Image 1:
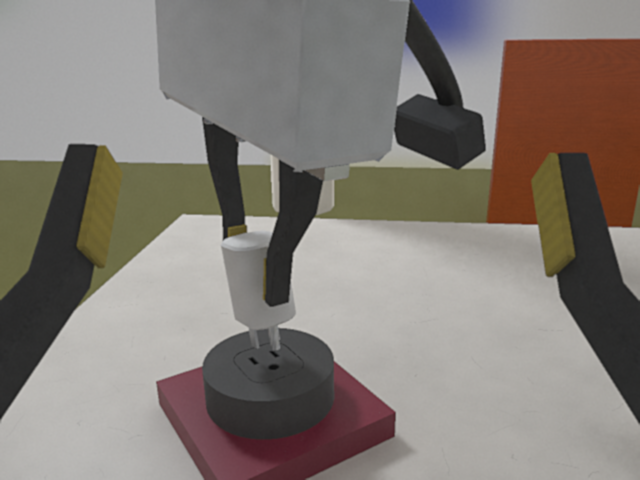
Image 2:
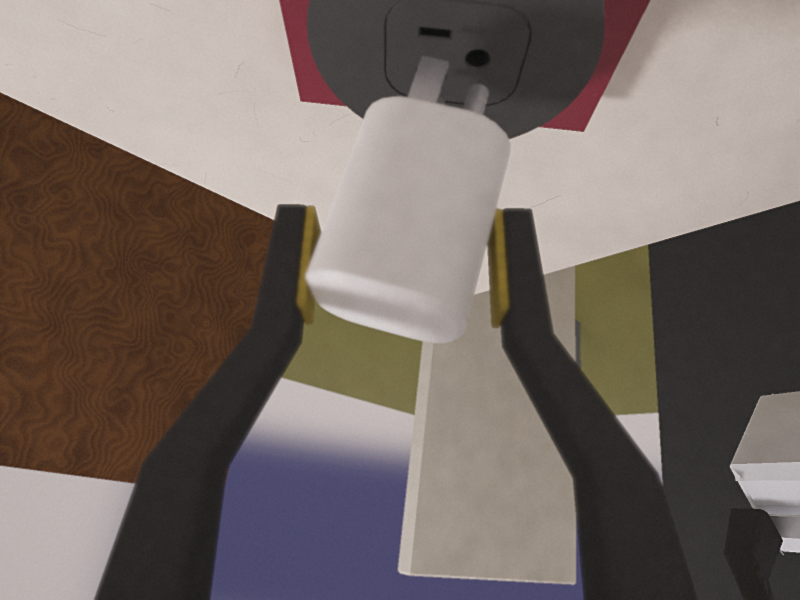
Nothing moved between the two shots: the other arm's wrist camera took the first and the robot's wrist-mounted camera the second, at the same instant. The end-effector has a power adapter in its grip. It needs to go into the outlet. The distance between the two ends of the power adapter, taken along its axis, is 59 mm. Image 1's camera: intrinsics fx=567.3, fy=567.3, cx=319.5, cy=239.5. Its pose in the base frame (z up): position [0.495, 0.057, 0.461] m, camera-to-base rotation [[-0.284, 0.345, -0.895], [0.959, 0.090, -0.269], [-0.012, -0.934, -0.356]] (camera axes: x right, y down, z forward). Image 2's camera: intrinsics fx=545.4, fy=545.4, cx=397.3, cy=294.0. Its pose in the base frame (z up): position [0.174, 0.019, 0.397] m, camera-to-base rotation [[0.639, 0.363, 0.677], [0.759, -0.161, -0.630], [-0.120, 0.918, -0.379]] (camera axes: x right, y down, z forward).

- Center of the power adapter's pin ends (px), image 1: [270, 346]
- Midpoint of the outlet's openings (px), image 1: [268, 361]
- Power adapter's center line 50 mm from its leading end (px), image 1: [254, 256]
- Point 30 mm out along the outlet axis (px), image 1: [265, 312]
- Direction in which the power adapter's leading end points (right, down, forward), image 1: [0.14, 0.96, 0.25]
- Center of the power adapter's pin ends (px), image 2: [455, 84]
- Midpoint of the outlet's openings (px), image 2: [453, 57]
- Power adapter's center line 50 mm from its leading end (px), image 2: [396, 272]
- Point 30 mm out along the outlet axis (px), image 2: [443, 157]
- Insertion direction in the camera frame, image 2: [0.12, -0.92, 0.38]
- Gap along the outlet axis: 9.7 mm
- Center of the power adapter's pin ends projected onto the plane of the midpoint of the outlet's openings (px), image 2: [458, 53]
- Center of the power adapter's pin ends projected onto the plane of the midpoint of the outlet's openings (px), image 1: [271, 361]
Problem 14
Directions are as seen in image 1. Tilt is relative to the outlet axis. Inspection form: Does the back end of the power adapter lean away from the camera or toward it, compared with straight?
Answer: The back end leans 7° away from the camera.
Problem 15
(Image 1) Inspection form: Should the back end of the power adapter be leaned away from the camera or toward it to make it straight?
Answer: The back end should be leaned 7° toward the camera.
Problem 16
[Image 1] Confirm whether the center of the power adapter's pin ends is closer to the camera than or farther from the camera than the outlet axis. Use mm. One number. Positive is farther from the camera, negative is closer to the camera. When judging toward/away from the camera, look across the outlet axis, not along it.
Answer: -0.3
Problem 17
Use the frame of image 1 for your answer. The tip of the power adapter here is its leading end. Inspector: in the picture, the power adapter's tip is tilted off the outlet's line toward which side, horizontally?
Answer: Right
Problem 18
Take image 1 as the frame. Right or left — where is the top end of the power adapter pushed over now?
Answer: It is pushed over to the left.
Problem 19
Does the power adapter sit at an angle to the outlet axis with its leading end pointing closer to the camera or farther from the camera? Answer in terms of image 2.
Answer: Closer
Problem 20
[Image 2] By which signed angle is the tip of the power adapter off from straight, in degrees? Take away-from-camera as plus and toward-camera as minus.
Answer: -2°
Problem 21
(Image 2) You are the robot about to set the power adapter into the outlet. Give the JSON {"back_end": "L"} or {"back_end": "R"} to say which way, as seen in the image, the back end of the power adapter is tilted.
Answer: {"back_end": "L"}
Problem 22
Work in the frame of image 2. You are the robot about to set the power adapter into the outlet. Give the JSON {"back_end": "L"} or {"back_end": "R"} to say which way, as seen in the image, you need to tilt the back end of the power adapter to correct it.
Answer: {"back_end": "R"}
